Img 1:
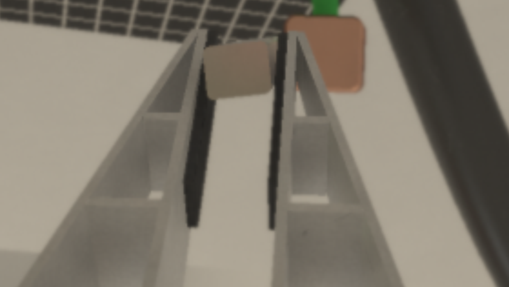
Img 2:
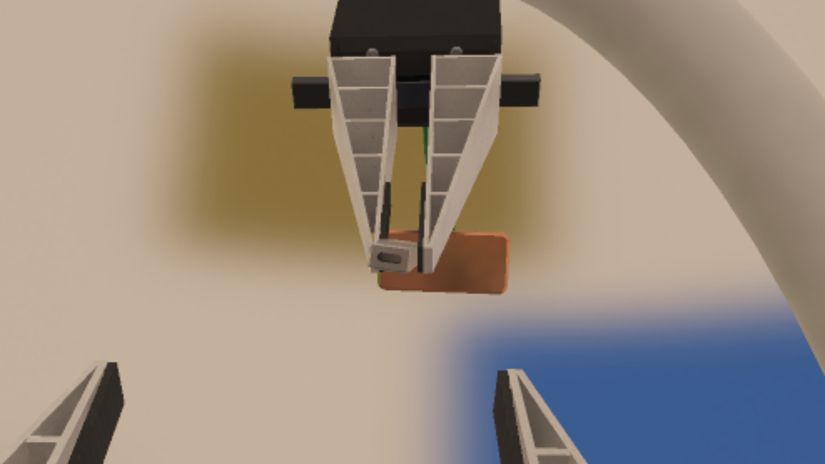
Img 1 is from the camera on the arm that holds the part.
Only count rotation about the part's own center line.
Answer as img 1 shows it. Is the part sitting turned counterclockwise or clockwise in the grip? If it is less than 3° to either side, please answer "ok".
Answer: Counterclockwise
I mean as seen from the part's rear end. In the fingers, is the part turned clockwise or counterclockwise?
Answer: Counterclockwise
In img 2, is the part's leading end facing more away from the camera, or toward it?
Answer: Toward
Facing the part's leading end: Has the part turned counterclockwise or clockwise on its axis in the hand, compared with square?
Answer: Clockwise
